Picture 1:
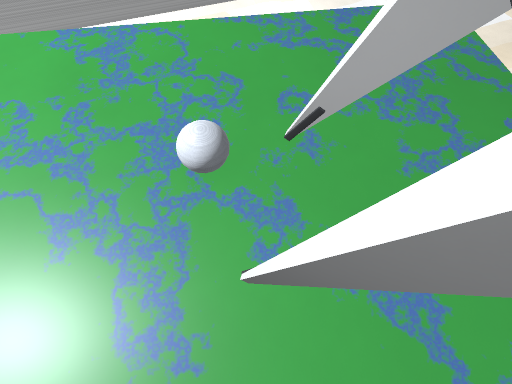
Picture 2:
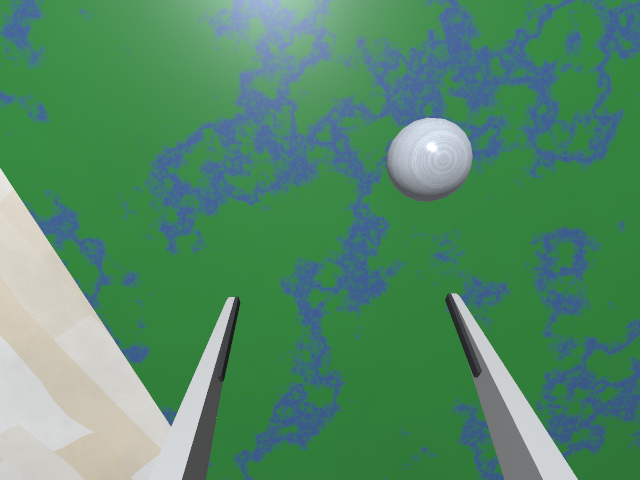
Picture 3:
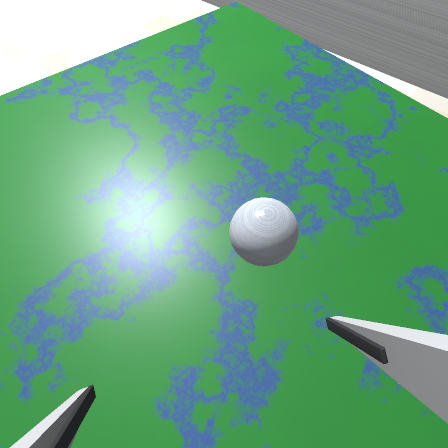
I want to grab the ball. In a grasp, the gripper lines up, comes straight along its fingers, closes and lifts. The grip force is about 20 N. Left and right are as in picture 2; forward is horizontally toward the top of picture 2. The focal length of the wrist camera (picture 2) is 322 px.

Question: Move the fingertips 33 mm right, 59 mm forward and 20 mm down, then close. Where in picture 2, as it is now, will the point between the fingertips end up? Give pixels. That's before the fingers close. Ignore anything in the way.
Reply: (415, 156)

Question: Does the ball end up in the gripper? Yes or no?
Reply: Yes

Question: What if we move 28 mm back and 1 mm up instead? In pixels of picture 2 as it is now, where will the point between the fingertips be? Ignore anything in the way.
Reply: (342, 359)

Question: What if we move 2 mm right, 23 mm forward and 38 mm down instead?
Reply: (342, 229)

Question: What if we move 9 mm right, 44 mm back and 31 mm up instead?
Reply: (373, 447)

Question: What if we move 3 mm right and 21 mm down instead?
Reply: (345, 281)

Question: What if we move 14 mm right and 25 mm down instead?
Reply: (366, 278)

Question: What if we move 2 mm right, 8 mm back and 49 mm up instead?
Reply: (364, 390)
